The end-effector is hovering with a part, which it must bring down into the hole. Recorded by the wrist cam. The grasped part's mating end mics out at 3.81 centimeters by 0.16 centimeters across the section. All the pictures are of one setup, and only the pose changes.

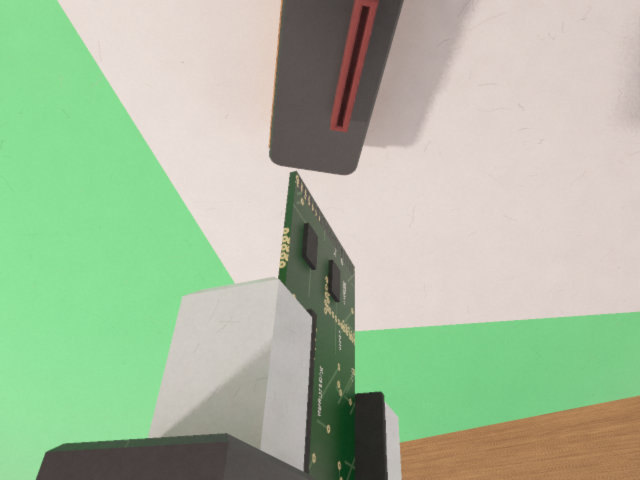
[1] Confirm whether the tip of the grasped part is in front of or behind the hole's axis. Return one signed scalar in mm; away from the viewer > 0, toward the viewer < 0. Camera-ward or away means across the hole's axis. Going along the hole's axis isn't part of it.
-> 9.1

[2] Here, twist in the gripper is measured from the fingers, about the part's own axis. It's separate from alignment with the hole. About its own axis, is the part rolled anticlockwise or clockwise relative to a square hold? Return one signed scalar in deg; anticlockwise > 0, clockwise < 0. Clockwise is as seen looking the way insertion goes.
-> 0

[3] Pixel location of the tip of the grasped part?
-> [326, 224]

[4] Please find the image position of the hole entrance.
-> [351, 73]

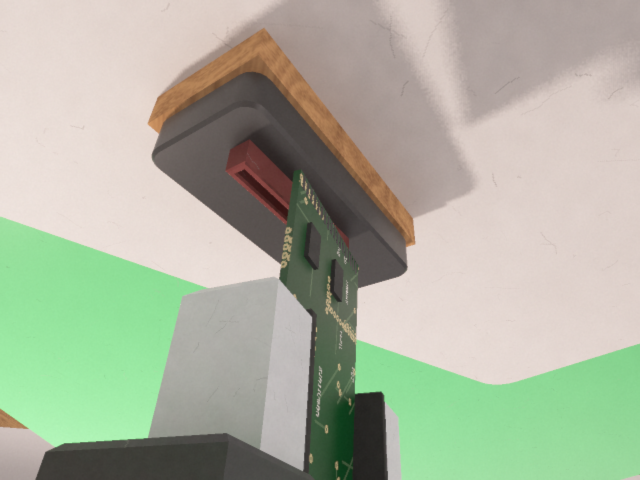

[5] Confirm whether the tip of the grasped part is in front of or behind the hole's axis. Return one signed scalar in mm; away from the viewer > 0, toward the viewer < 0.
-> -1.8

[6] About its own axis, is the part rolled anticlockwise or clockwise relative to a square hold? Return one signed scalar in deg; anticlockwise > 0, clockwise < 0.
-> 0

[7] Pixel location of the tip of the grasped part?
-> [330, 223]

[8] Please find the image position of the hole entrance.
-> [293, 221]

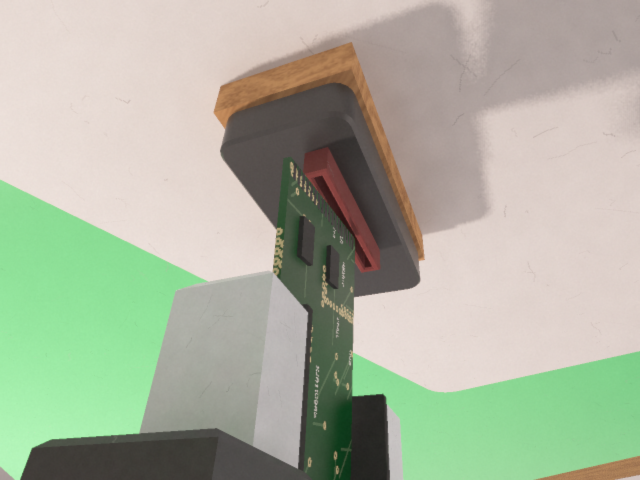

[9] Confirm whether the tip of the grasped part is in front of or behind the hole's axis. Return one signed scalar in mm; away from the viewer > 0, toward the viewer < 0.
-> -14.2

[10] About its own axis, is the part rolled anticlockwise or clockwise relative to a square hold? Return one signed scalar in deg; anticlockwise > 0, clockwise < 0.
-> 0

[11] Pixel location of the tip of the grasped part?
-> [324, 203]

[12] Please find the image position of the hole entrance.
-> [346, 228]

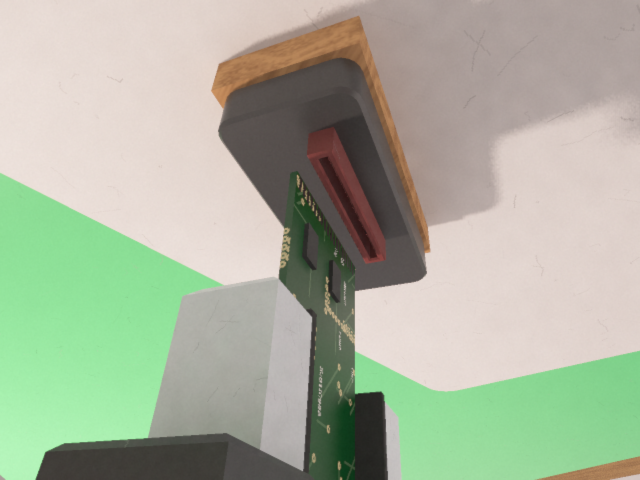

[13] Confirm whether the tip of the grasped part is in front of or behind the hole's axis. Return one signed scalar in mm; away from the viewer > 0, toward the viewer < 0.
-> 1.4

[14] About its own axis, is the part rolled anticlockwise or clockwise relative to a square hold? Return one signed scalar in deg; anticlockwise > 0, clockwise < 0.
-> 0

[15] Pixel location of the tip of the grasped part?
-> [326, 225]

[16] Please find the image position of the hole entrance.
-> [351, 215]

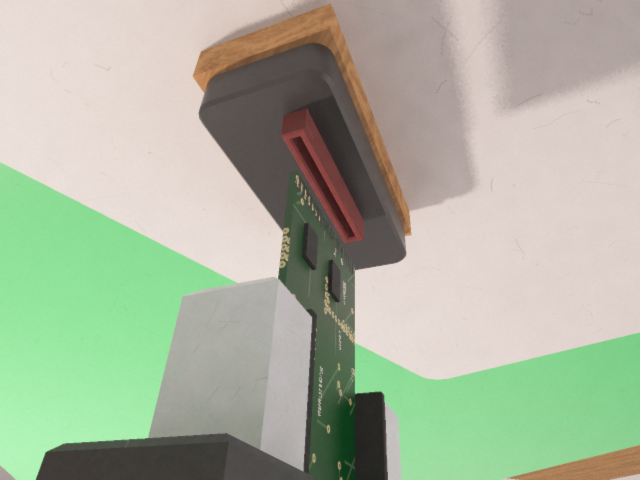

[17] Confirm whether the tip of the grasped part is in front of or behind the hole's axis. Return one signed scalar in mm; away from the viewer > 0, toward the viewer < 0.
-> 0.0

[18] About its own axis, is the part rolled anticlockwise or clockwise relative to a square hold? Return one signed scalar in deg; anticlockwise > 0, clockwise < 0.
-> 0

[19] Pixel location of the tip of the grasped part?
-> [326, 224]

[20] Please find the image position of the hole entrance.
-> [327, 194]

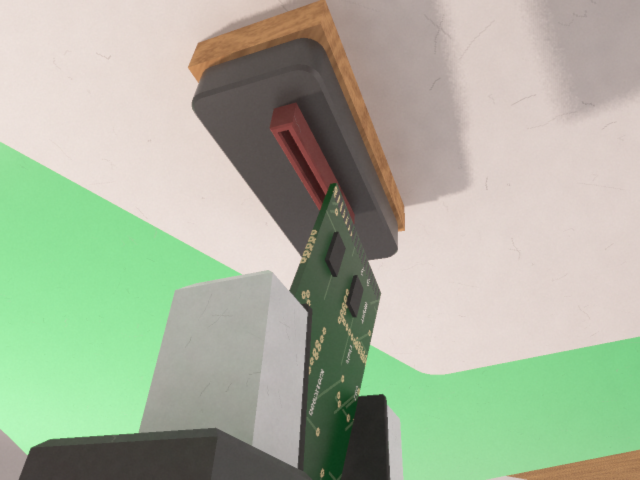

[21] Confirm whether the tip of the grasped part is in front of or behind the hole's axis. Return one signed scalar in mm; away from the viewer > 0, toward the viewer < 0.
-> 4.4

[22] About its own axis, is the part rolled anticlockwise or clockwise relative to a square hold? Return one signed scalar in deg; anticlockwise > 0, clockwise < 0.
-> 1

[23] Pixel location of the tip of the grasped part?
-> [358, 243]

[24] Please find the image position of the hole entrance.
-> [316, 188]

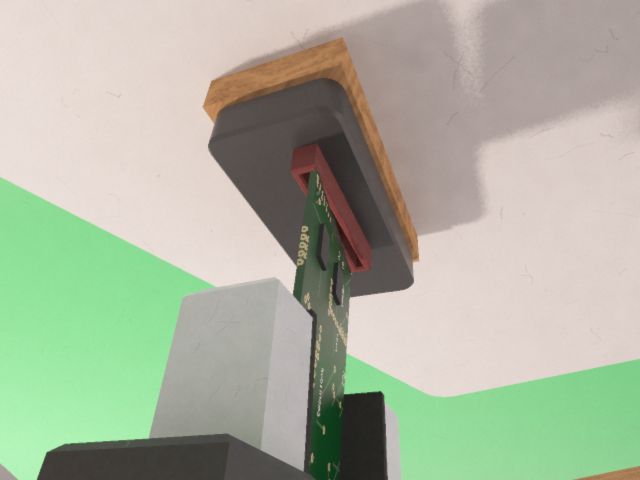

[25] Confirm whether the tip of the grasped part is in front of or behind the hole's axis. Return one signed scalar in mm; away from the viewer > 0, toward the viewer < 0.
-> -3.4

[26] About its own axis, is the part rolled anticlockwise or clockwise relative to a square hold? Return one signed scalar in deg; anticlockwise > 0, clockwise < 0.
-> -8

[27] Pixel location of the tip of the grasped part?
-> [333, 227]

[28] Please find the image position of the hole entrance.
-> [335, 227]

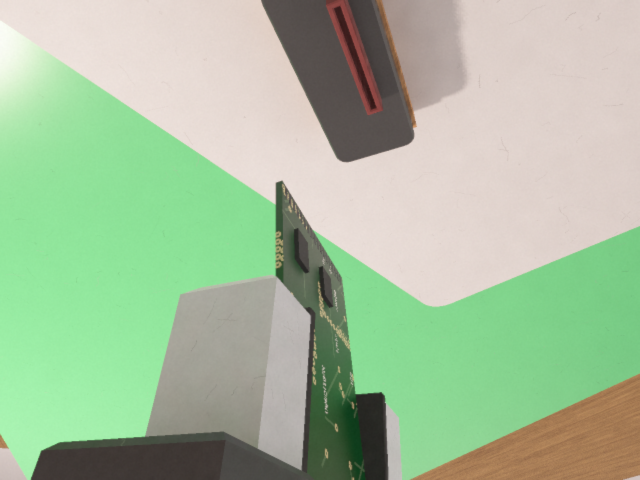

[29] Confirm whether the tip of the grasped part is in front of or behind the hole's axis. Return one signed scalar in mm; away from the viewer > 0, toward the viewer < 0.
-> 3.9

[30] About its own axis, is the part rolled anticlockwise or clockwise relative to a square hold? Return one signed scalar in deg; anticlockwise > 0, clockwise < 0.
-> 0

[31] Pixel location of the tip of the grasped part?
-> [312, 235]

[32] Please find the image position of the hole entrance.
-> [357, 63]
